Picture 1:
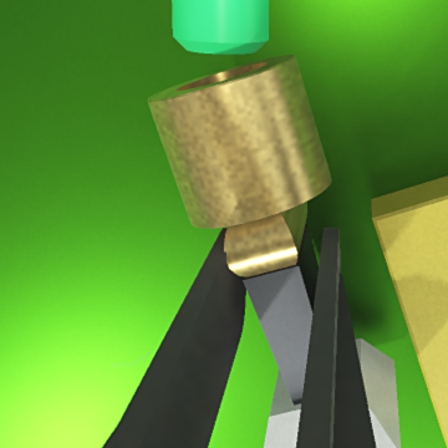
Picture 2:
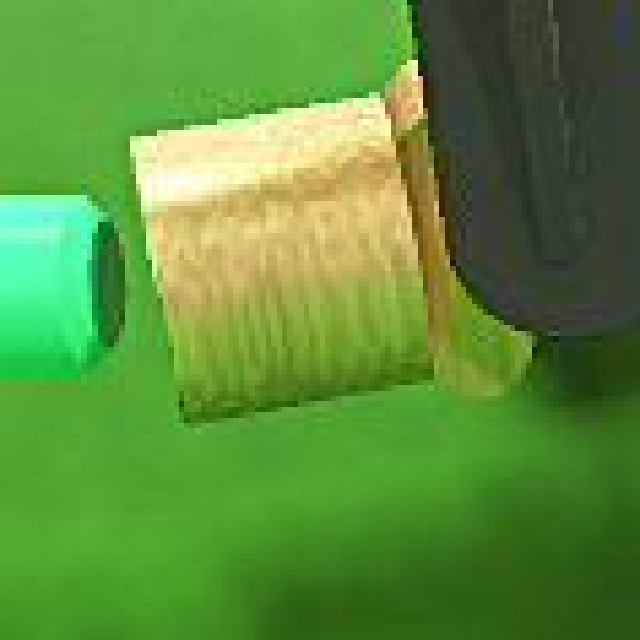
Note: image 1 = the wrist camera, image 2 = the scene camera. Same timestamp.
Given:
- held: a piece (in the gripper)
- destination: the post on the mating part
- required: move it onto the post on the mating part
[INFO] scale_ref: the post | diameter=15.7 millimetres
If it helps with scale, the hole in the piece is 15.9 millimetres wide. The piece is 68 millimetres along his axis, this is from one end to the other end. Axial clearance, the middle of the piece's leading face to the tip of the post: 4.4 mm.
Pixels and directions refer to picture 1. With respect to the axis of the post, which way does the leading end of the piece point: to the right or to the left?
Left
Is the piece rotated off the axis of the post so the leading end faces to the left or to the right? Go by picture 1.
Left
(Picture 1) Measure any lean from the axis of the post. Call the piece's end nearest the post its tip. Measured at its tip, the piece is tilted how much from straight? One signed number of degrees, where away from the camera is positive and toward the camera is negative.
+3°
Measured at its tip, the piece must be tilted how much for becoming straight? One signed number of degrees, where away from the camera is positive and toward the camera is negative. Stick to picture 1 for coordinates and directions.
-3°
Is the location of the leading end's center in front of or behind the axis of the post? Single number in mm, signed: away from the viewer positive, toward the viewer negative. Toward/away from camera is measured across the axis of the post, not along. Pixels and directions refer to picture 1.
+0.1
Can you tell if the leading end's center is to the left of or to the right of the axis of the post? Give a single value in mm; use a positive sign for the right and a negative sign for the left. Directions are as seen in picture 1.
0.0
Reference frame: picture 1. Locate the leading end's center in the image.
(221, 76)
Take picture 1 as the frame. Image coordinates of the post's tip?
(221, 50)
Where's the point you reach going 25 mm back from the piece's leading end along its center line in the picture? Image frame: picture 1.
(265, 214)
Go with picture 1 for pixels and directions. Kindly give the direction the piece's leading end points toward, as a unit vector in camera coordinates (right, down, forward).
[-0.27, -0.91, -0.31]
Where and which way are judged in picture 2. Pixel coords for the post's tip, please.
(107, 284)
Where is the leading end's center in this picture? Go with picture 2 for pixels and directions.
(155, 283)
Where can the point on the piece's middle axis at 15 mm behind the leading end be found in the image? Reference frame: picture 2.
(324, 252)
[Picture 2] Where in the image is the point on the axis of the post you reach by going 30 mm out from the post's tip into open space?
(441, 273)
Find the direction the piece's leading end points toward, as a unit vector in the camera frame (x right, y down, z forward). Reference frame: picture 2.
[-0.97, 0.19, -0.17]
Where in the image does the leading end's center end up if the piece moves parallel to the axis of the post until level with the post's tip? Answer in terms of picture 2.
(107, 285)
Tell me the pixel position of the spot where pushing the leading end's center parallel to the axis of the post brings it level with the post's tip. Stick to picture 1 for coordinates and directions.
(221, 49)
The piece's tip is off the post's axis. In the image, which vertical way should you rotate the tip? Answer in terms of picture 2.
Up
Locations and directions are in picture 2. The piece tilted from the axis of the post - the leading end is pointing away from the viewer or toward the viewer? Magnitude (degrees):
16° toward
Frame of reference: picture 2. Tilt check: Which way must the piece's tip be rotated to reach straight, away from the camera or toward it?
The tip must be rotated 16° away from the camera.
